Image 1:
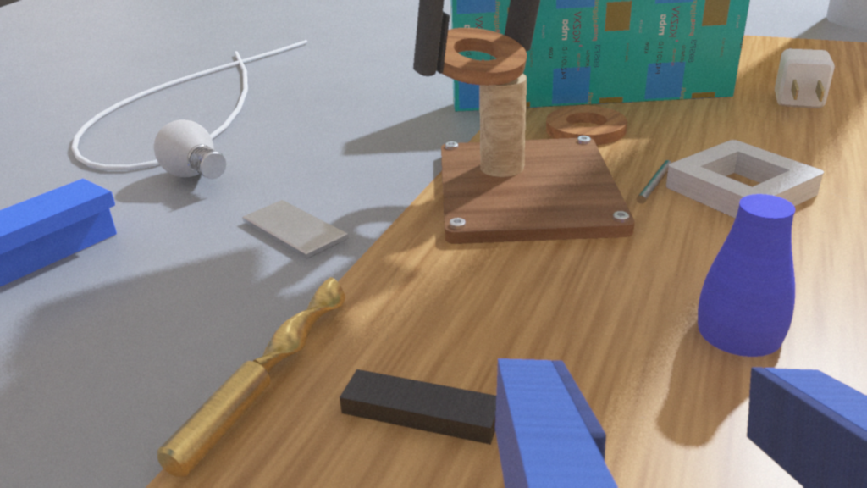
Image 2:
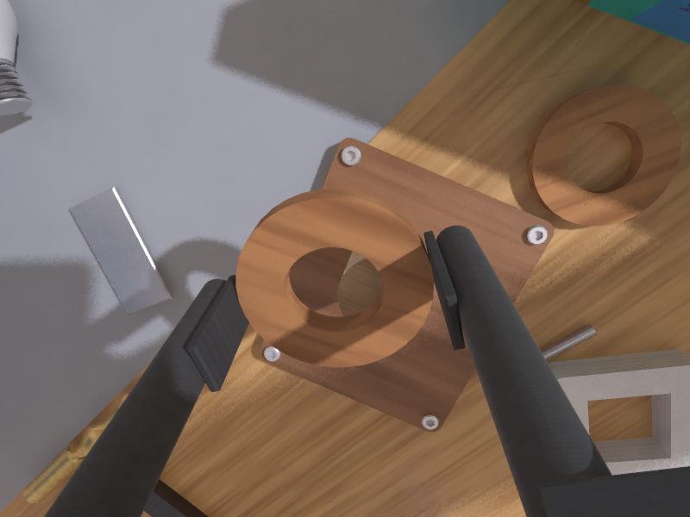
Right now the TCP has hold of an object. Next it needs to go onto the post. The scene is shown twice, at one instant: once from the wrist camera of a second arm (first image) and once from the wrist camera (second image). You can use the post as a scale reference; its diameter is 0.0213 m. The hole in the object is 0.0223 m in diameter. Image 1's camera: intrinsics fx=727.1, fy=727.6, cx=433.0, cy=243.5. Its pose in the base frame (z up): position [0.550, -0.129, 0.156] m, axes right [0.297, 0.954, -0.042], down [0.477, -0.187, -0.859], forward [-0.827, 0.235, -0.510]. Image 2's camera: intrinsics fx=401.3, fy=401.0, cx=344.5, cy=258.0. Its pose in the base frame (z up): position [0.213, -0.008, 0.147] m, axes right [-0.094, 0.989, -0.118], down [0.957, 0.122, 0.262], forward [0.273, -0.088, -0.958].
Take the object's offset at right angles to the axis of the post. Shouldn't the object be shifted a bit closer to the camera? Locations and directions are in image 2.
No

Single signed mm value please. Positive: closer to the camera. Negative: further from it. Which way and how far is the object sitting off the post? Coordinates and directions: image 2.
5

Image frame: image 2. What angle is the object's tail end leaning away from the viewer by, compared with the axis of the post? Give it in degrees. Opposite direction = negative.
+10.9

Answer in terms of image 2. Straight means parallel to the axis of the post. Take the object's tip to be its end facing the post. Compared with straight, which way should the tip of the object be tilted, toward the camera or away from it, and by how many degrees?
Away from the camera, 10.9°

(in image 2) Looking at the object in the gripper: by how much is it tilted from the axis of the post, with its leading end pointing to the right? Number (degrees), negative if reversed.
-6.5
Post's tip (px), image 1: [502, 77]
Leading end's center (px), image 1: [476, 61]
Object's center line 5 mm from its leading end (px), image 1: [477, 51]
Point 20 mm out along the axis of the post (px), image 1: [503, 33]
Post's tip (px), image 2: [378, 297]
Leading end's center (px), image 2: [335, 278]
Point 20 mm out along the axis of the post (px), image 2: [375, 331]
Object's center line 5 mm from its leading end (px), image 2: [334, 289]
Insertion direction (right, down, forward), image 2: [0.12, -0.26, 0.96]
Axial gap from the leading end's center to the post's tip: 7 mm
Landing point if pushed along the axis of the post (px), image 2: [339, 269]
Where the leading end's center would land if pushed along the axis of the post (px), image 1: [476, 77]

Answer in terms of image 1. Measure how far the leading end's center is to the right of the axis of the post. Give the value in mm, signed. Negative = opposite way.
-12

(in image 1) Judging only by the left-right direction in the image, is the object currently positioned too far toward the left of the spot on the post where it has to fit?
Yes
